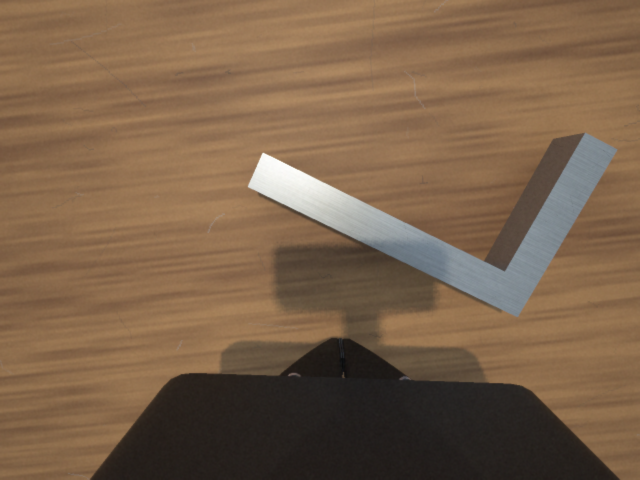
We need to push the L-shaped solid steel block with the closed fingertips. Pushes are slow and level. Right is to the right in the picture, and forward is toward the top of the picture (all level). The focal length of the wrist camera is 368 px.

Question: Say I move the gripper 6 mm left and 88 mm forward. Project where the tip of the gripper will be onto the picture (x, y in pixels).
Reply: (328, 148)

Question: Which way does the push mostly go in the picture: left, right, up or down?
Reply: up

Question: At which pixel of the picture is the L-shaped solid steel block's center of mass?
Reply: (440, 226)

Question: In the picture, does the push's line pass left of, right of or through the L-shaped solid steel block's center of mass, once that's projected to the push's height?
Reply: Left of it

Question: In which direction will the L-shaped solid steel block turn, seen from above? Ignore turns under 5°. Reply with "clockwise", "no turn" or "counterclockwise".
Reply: clockwise

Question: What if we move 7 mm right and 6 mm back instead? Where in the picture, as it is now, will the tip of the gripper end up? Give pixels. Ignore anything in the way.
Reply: (355, 357)
